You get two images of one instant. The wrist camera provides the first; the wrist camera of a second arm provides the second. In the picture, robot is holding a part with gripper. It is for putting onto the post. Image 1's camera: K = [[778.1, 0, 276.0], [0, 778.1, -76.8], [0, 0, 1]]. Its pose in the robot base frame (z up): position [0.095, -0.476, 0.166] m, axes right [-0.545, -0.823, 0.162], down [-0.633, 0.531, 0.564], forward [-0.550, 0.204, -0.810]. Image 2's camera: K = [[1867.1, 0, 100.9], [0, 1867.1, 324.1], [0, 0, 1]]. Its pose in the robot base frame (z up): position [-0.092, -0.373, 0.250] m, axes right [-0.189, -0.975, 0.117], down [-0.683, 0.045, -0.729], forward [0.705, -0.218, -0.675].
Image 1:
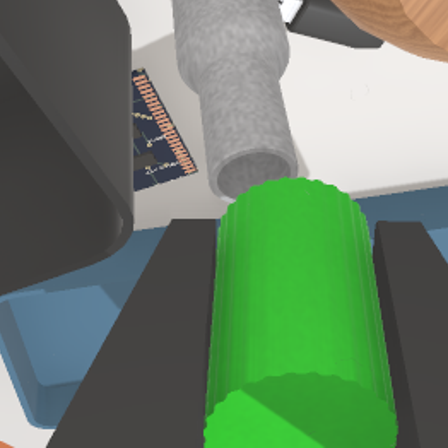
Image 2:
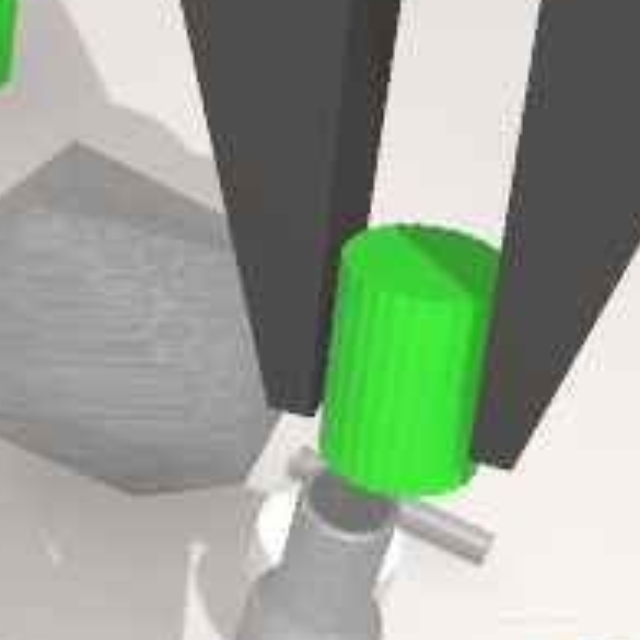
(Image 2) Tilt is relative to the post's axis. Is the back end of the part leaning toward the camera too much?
No
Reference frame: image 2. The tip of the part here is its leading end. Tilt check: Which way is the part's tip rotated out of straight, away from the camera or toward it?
The tip is rotated 11° toward the camera.
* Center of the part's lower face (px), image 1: (293, 235)
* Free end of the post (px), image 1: (254, 177)
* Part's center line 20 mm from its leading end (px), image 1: (300, 418)
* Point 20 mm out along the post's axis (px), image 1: (283, 349)
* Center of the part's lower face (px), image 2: (398, 451)
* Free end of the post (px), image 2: (350, 499)
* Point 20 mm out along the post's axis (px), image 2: (393, 362)
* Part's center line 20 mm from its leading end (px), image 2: (424, 276)
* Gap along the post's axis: 8.5 mm
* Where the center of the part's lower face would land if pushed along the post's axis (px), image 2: (380, 507)
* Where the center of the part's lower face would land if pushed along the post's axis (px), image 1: (280, 170)
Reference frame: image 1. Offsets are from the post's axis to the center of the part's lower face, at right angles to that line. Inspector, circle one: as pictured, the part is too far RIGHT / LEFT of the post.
Right
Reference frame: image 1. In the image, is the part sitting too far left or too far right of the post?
Right
